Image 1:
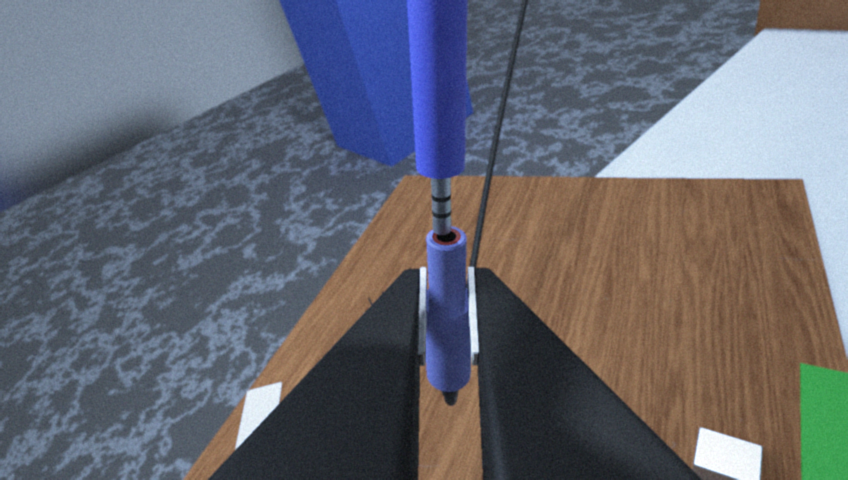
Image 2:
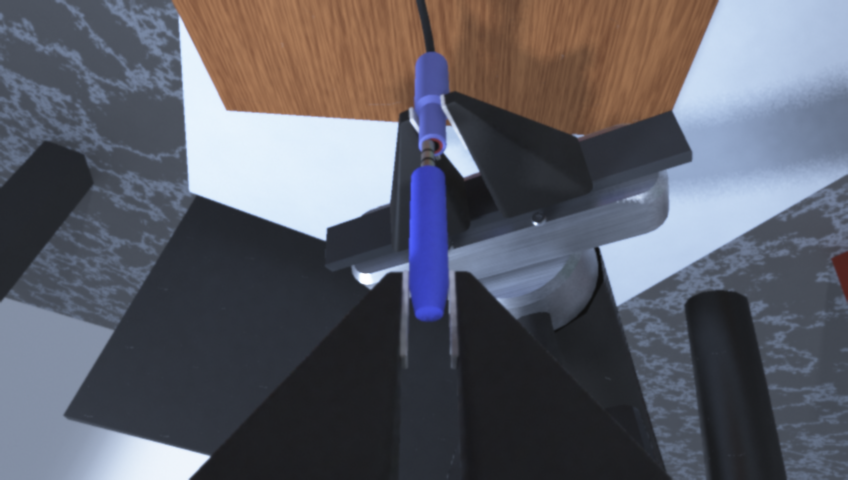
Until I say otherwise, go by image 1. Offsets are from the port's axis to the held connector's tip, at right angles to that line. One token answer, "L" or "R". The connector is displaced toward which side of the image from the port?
L
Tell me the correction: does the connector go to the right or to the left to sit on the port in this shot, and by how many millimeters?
To the right, 0.8 millimeters
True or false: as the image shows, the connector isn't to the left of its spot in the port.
False
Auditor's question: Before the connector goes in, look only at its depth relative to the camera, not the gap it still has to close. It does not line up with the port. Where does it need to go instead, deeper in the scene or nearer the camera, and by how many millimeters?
Nearer the camera, 1.4 mm
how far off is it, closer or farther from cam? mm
farther, 1.4 mm
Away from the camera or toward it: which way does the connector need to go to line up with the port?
toward
